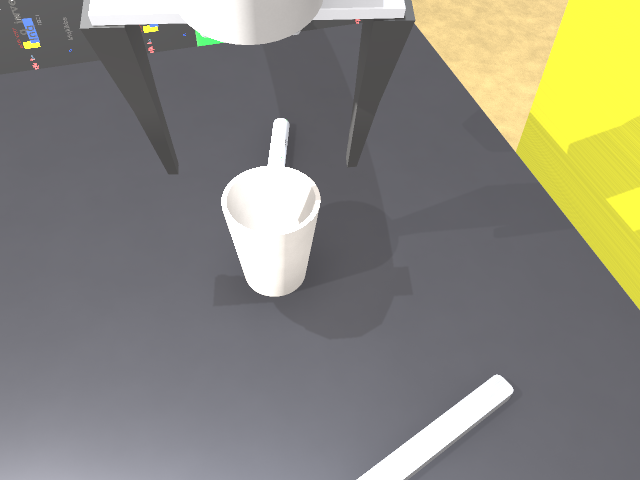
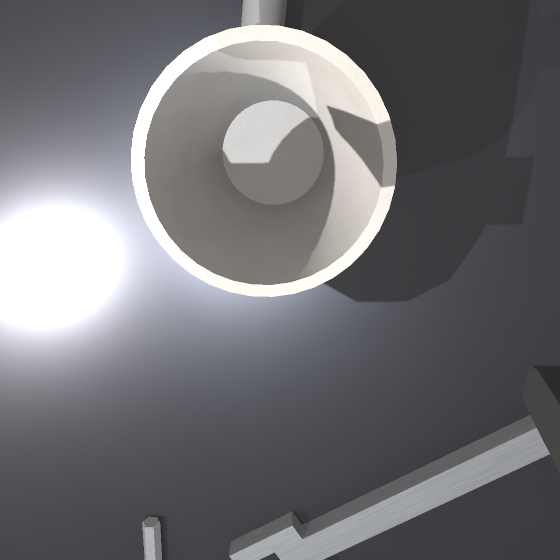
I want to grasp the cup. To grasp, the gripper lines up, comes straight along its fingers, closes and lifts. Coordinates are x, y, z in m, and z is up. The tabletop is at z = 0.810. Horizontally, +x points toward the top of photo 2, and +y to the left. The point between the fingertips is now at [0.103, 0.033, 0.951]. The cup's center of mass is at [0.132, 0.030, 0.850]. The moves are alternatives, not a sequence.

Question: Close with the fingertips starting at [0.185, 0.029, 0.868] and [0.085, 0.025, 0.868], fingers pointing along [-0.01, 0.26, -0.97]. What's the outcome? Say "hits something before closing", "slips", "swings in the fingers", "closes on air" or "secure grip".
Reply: secure grip

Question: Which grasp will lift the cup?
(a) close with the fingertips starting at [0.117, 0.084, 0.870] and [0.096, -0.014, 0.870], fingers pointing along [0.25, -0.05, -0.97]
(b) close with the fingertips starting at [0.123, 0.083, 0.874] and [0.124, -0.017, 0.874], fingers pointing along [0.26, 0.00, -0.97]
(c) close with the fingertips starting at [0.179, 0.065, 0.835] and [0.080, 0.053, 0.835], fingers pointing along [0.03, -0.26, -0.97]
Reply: (b)

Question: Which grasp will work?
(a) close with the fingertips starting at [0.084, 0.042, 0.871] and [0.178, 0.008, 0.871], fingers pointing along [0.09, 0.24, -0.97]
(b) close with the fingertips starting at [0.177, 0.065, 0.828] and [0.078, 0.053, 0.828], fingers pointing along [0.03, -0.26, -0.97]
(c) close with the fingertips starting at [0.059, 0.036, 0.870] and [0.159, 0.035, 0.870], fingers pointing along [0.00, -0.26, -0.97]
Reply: (a)

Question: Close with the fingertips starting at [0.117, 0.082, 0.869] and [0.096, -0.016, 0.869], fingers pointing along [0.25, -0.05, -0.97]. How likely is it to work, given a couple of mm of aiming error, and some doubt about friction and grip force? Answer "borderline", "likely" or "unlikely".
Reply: unlikely

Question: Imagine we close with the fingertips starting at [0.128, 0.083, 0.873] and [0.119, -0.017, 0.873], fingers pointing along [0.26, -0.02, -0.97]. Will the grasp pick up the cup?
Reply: Yes

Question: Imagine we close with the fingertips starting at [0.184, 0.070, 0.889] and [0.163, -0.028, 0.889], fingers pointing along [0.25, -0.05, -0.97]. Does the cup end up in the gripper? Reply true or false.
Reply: false
